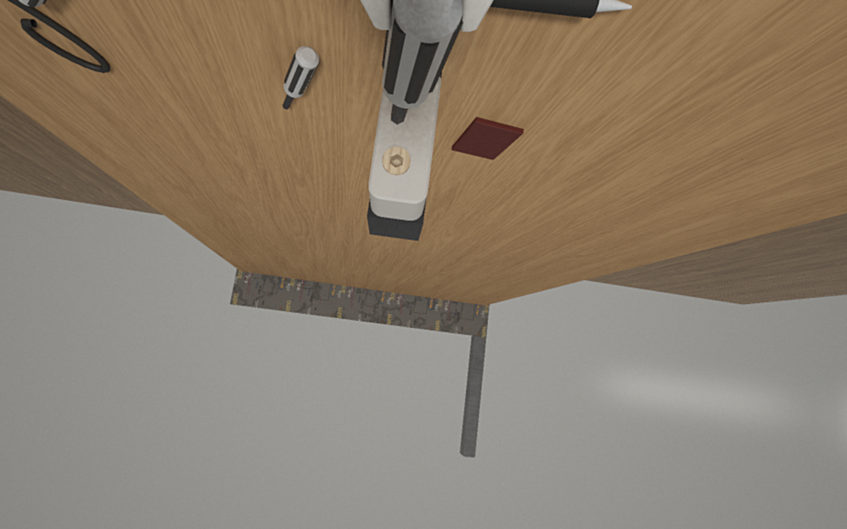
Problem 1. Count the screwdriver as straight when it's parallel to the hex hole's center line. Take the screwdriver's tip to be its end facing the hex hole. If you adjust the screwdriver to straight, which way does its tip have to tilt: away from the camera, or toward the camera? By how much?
Toward the camera, 10 degrees
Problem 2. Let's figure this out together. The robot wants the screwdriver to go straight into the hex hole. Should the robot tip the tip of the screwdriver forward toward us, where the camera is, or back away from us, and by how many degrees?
Forward toward us, 10 degrees.
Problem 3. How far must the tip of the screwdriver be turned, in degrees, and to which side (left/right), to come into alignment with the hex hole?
4 degrees, right
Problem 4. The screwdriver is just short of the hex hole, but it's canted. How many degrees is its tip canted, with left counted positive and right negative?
+4°
